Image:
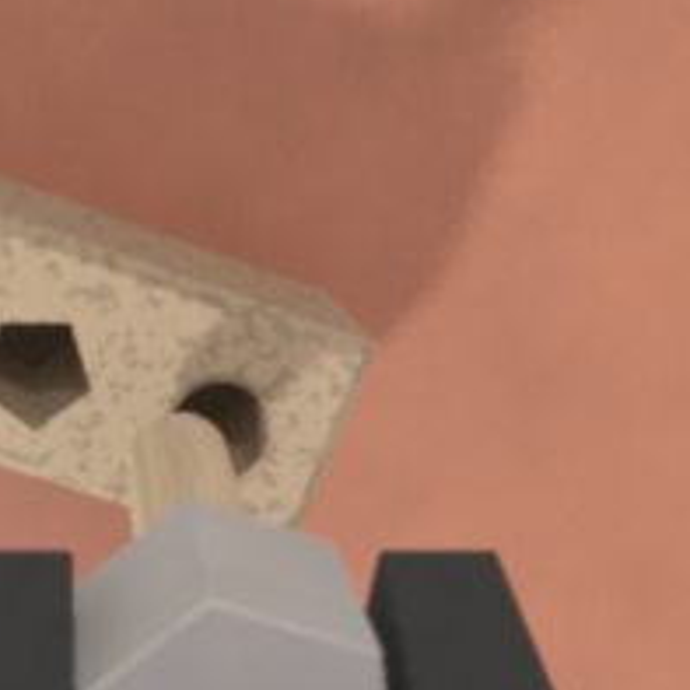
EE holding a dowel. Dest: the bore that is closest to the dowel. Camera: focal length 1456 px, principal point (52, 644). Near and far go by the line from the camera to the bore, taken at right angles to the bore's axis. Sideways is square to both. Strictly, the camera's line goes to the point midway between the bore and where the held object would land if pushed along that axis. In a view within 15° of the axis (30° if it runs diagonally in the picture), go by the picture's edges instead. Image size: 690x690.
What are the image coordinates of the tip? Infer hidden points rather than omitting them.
(176, 459)
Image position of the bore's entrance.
(220, 434)
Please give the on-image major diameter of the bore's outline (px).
104
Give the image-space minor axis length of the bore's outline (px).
98
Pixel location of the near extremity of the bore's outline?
(203, 386)
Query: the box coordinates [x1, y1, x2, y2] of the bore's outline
[168, 383, 271, 483]
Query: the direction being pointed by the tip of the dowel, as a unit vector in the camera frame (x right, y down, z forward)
[0.01, -0.44, 0.90]
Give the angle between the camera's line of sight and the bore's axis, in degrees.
17
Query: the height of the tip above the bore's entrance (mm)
7.6
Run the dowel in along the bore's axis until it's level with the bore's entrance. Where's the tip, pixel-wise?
(171, 441)
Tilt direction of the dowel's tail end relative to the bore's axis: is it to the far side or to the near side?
Far side
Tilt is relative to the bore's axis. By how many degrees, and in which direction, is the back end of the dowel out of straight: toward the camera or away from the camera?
2°, away from the camera
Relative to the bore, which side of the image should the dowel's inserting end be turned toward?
Left
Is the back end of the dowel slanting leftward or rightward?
It slants leftward.
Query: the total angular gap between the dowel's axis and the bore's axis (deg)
3
